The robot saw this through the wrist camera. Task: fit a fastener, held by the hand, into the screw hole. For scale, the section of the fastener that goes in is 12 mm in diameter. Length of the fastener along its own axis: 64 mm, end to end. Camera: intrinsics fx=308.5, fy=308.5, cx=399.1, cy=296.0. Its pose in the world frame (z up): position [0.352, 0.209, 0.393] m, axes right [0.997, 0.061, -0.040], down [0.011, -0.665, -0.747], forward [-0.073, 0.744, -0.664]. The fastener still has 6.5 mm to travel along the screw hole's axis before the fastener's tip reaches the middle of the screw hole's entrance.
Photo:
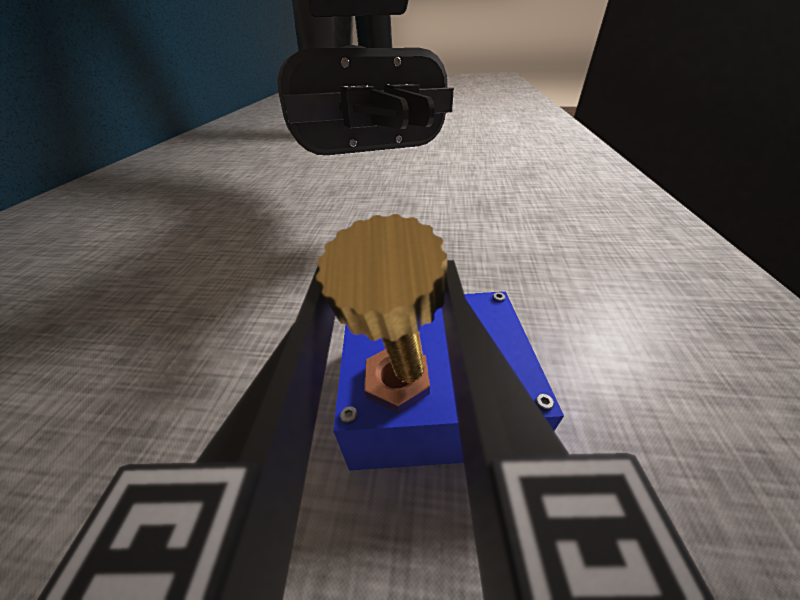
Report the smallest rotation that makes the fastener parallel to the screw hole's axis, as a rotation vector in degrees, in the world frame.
[-14, 4, 0]
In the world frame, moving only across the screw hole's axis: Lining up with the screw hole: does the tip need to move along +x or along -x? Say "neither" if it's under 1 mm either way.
-x
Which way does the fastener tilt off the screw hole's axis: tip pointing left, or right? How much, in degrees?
Right, 5 degrees
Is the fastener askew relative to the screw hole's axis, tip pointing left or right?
Right
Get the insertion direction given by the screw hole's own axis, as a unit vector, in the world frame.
[0.00, 0.00, -1.00]
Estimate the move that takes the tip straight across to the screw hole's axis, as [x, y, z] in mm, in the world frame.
[-5.5, 2.9, 0.0]
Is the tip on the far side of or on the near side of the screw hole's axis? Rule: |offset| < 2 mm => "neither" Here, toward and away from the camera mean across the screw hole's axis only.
Near side
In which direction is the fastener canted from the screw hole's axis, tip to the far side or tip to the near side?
Far side
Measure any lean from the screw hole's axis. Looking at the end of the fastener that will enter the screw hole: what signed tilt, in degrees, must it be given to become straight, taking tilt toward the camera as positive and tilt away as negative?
13°
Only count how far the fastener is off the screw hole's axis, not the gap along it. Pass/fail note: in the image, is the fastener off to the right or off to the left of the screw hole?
Off to the right
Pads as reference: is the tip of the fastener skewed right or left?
Right
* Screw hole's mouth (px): [396, 371]
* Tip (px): [409, 368]
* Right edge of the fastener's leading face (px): [424, 367]
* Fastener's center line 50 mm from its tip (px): [390, 295]
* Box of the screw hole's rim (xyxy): [380, 358, 412, 386]
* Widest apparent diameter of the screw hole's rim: 33 px
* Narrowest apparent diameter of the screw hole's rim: 28 px
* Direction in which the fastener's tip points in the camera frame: [0.13, 0.57, 0.81]
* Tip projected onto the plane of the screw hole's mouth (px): [409, 378]
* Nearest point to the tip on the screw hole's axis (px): [395, 362]
